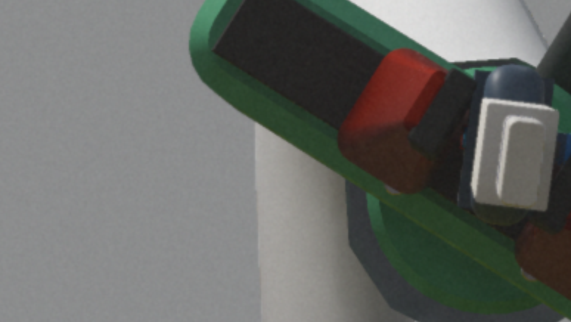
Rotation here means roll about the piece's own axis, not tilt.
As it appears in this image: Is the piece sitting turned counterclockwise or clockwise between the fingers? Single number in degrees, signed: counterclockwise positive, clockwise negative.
24.8
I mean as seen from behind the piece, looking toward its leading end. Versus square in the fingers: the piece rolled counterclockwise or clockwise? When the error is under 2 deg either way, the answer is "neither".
Clockwise
